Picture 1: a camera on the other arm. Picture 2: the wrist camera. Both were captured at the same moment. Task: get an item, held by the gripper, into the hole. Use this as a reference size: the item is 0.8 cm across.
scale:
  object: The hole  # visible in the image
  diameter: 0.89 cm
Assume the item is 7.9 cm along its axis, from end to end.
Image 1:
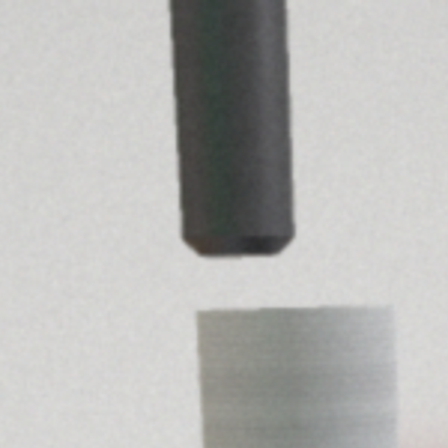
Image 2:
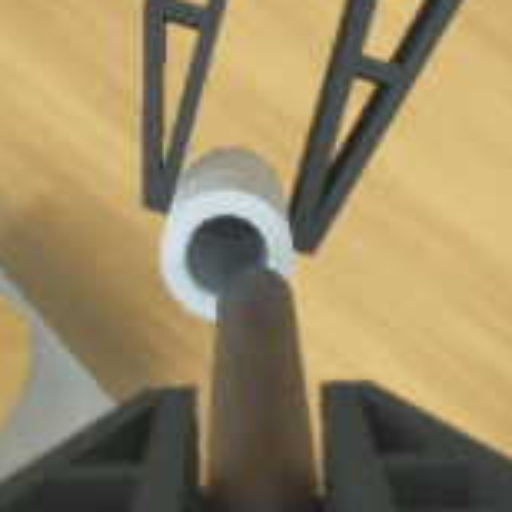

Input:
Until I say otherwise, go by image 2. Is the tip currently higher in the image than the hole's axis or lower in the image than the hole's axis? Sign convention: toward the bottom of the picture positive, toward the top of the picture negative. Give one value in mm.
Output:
4.0
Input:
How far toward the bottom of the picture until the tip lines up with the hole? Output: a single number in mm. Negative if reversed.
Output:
-4.0
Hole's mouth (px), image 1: [296, 307]
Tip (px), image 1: [239, 255]
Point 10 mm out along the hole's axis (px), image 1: [291, 156]
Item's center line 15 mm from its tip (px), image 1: [229, 28]
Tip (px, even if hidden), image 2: [255, 300]
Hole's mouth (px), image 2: [227, 257]
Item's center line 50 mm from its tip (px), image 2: [260, 436]
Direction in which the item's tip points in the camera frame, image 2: [-0.04, -0.33, 0.94]
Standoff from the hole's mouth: 3.7 mm
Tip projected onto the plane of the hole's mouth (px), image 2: [255, 293]
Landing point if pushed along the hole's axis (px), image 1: [241, 309]
